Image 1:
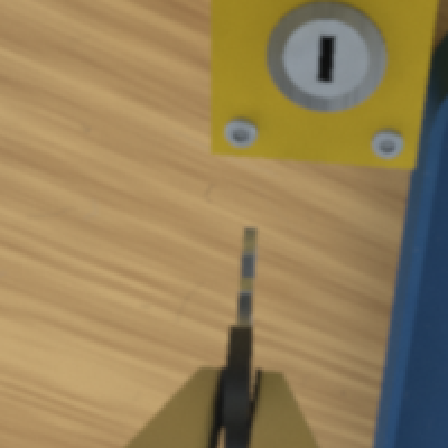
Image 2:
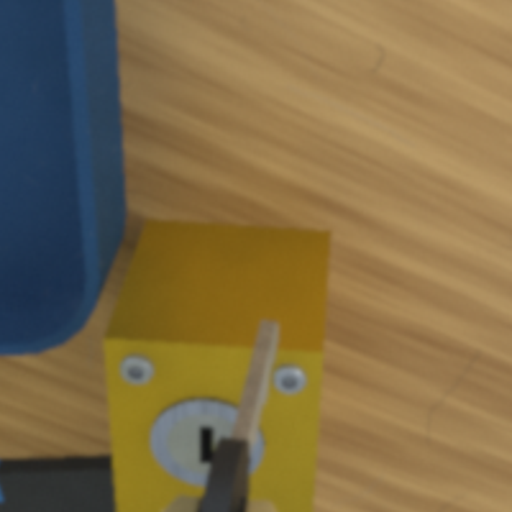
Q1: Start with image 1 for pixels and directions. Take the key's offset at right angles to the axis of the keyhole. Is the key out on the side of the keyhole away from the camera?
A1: Yes

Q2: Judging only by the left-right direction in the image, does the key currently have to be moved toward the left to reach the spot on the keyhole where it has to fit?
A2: No

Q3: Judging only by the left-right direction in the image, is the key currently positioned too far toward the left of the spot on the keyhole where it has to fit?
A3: Yes

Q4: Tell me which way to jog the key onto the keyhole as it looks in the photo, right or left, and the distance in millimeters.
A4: Right, 8.6 millimeters

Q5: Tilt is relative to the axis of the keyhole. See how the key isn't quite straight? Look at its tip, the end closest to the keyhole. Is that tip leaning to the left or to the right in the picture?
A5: Left

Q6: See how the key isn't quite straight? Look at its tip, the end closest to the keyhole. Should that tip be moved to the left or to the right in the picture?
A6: Right

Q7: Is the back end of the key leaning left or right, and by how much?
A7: Right, 4°
